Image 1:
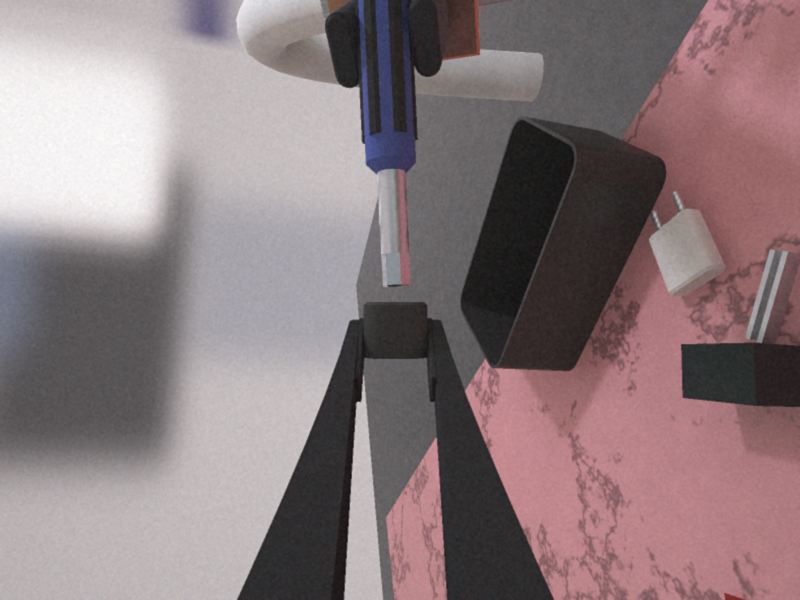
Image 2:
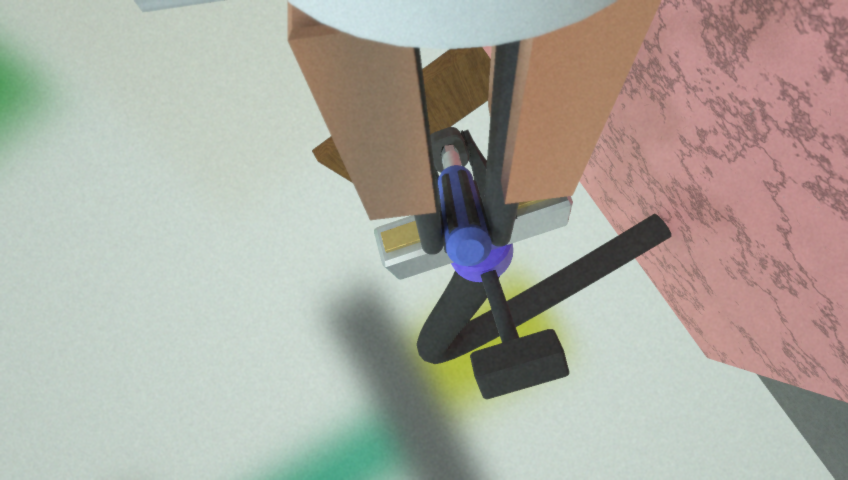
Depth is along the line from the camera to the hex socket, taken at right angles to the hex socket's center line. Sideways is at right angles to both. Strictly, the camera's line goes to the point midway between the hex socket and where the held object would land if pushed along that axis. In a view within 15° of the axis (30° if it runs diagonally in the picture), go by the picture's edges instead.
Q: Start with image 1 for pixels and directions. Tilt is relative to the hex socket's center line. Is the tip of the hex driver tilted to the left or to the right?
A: The tip is tilted to the right.

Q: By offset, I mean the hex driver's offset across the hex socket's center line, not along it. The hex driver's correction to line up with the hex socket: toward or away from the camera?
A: Toward

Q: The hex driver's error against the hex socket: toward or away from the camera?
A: Away
